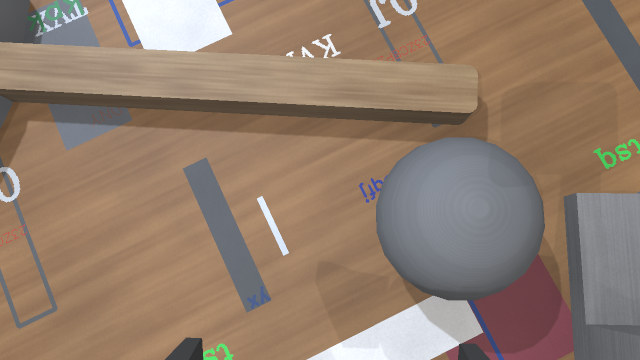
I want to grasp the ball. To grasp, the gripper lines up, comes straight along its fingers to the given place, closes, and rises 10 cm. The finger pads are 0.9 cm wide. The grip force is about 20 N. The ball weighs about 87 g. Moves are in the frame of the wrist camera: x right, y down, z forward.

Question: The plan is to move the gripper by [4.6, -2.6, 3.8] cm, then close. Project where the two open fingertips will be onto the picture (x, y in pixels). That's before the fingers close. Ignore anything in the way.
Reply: [358, 237] and [559, 241]

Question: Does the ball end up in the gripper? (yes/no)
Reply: no

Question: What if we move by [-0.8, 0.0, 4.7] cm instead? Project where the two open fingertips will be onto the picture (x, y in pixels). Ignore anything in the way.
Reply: [210, 306] and [401, 310]
